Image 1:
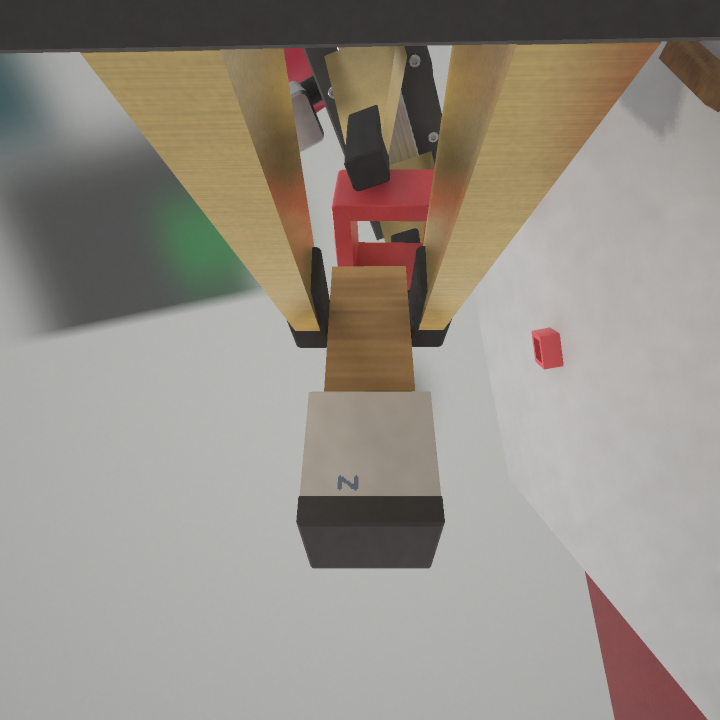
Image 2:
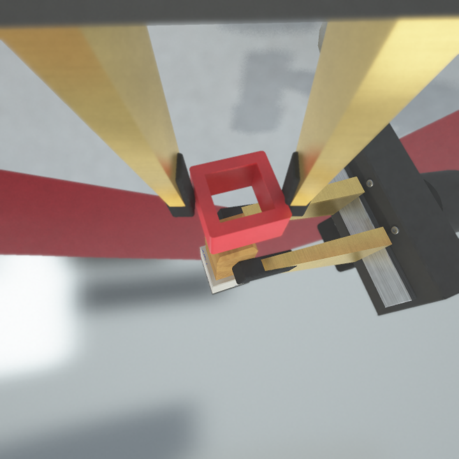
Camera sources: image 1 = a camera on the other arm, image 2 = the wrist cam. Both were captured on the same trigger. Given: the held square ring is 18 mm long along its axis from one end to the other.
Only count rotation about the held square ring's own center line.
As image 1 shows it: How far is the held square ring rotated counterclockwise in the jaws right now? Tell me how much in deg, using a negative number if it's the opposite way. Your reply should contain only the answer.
-18
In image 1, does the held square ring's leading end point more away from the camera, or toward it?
Toward
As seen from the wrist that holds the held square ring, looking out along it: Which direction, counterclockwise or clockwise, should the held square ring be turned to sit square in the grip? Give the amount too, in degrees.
18° clockwise
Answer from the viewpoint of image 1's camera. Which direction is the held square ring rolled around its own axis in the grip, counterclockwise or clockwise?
Clockwise
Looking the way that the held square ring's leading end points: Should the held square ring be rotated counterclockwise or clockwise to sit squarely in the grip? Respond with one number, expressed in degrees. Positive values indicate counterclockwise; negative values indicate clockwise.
-18
